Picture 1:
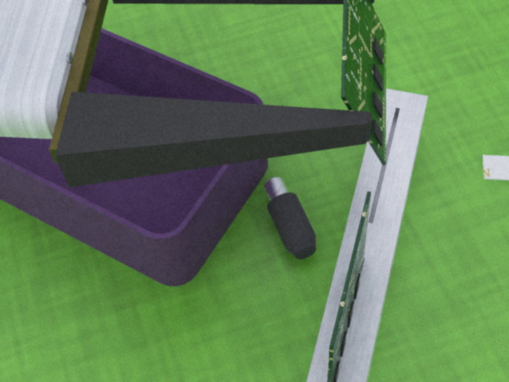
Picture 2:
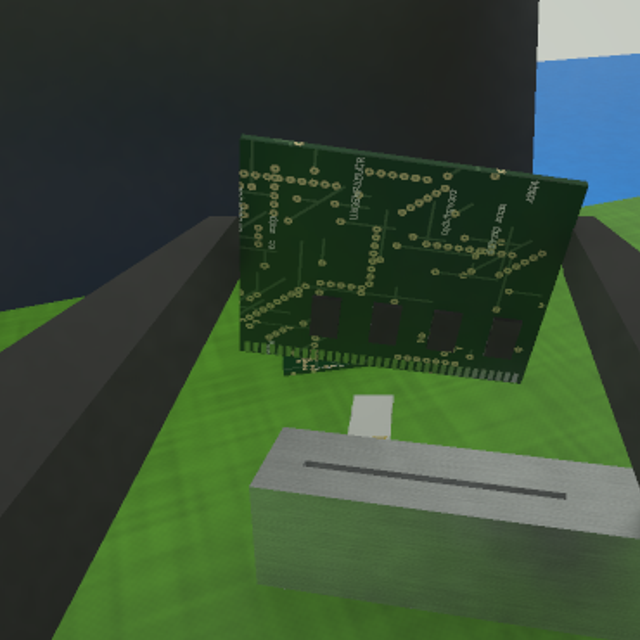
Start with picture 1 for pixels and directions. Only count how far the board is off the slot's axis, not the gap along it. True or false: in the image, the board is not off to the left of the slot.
False
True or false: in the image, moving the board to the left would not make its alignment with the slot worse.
False
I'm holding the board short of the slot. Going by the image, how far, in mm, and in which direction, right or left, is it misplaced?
3.9 mm, left
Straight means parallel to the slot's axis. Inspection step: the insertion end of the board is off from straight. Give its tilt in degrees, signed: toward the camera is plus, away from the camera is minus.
-10.5°
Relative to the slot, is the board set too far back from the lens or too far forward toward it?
Too far back from the lens, 11.8 mm.
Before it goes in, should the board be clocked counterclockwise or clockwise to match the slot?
clockwise
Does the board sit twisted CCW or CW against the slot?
It sits twisted 10.0° CCW.
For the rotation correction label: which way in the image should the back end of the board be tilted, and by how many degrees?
Right, 17.8°
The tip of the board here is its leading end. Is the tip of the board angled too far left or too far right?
Too far right
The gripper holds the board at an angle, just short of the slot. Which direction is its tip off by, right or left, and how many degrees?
Right, 17.8 degrees
